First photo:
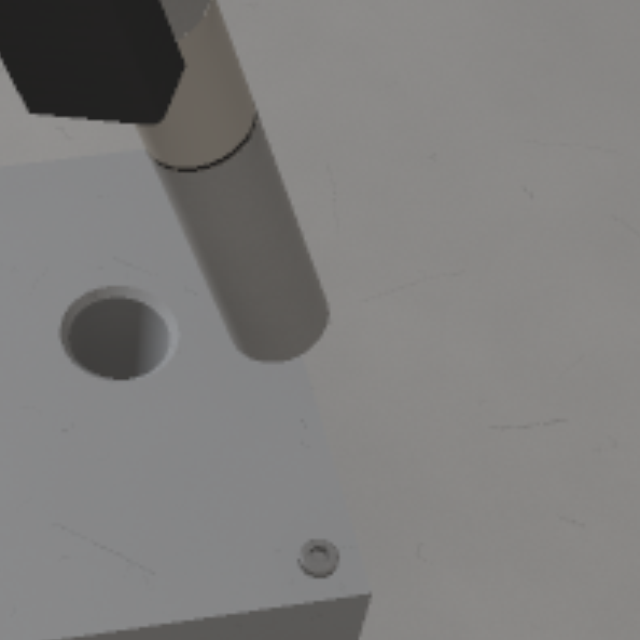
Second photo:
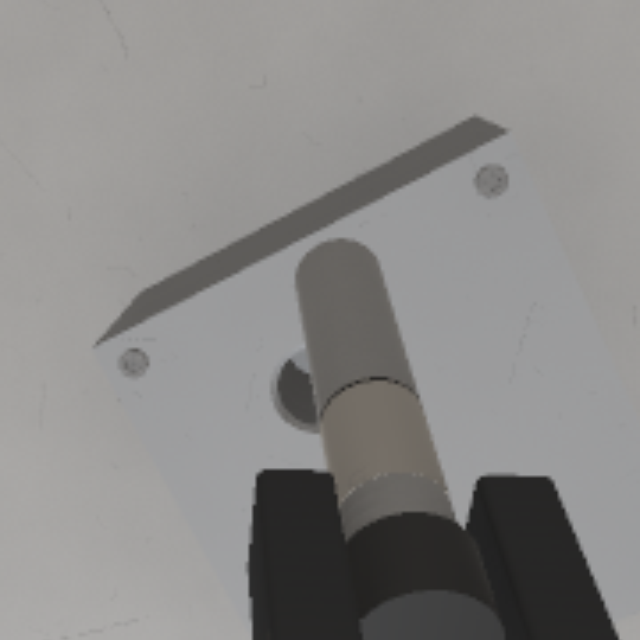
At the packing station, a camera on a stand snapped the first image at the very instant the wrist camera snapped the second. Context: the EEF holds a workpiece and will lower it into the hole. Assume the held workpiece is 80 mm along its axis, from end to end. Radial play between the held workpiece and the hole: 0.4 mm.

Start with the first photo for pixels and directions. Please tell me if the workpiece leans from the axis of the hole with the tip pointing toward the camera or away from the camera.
Away

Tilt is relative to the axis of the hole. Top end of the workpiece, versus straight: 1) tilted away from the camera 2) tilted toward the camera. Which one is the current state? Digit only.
2

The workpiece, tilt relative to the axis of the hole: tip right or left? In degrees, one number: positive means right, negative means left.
19

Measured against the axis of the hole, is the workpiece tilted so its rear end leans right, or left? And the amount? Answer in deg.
Left, 19°

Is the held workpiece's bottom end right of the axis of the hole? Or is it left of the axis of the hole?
Right

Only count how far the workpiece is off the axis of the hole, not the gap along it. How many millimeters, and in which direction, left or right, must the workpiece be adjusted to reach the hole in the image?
20.4 mm, left

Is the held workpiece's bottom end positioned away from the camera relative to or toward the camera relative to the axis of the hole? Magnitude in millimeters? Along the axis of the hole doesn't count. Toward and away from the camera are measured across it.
Toward, 6.2 mm
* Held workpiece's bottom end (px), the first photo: (280, 323)
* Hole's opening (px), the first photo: (119, 332)
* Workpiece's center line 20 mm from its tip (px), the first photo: (241, 229)
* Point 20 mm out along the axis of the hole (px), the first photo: (125, 237)
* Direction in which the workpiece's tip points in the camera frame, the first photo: [0.31, 0.52, 0.80]
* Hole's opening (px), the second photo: (317, 387)
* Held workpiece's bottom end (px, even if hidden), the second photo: (336, 275)
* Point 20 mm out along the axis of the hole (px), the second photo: (315, 420)
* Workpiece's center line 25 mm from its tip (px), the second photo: (357, 361)
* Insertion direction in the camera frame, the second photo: [0.15, -0.34, 0.93]
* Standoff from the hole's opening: 14.3 mm
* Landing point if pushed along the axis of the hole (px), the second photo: (337, 260)
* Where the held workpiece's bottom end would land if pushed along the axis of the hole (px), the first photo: (268, 389)
